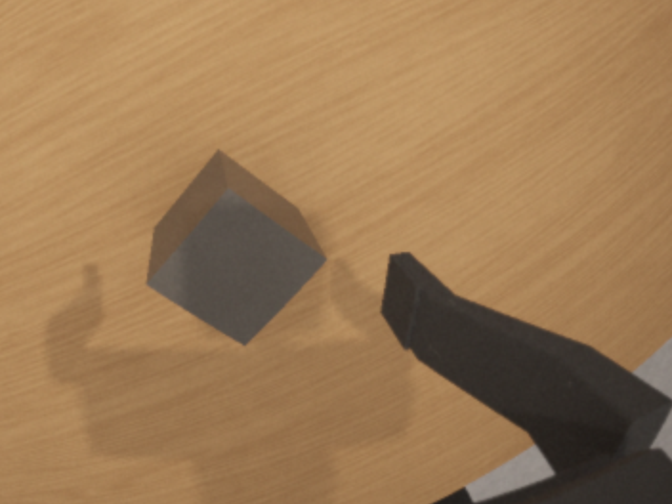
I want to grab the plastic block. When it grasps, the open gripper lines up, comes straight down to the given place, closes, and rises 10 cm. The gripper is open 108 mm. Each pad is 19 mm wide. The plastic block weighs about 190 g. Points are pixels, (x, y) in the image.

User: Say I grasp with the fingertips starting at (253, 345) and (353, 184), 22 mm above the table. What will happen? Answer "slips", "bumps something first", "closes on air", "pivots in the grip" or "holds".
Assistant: closes on air
